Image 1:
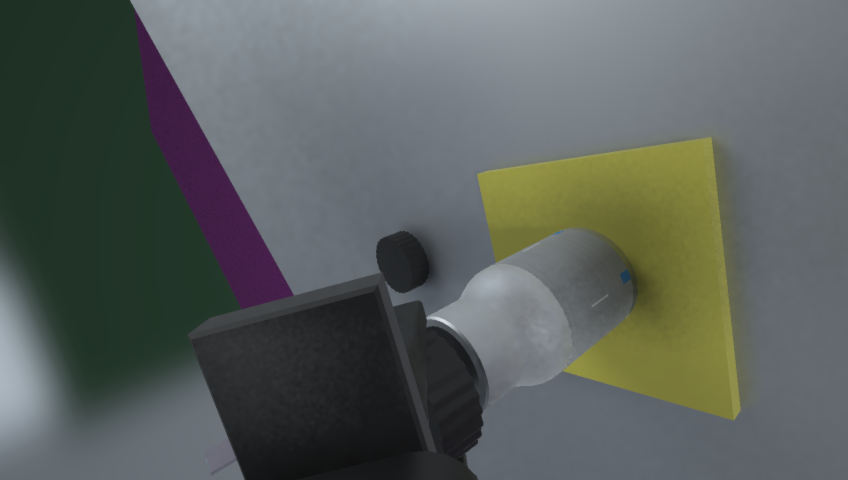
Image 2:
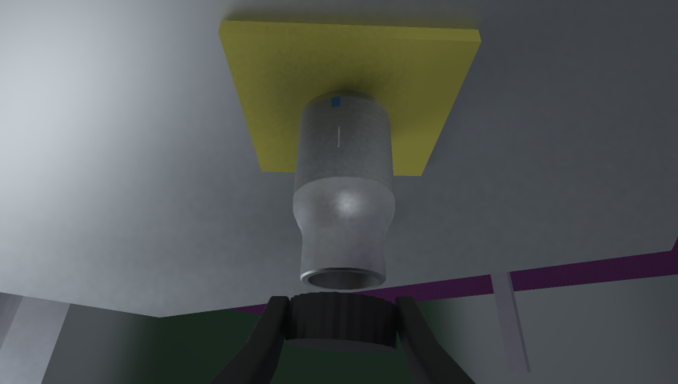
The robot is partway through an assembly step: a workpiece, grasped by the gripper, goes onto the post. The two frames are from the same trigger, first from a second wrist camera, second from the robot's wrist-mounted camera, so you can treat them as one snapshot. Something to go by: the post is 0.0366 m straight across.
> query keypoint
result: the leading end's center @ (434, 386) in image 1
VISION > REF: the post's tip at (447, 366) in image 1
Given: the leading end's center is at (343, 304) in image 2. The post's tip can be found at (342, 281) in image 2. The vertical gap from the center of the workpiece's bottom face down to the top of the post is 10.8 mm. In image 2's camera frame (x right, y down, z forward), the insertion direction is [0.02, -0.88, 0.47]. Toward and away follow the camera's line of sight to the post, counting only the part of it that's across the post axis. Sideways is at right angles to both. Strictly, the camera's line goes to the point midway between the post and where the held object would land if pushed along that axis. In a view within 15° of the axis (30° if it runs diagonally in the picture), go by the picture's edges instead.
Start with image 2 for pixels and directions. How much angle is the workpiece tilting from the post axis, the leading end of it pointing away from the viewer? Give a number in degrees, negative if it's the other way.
0.9

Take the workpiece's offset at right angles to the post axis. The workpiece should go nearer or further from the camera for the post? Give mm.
Further, 5 mm.

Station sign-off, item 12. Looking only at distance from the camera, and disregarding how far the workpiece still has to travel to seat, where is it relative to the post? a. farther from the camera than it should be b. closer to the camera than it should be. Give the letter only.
b

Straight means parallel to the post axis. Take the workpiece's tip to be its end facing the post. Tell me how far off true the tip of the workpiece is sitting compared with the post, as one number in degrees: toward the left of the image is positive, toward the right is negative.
-2.9°

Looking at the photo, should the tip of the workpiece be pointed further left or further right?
It should be pointed further left.

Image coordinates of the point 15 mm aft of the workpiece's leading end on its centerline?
(340, 345)

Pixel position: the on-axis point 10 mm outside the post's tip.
(342, 305)

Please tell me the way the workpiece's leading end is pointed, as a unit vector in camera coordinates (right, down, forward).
[0.07, -0.87, 0.49]

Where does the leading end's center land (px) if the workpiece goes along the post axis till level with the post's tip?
(343, 278)

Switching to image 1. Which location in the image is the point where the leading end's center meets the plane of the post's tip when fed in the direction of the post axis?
(458, 370)
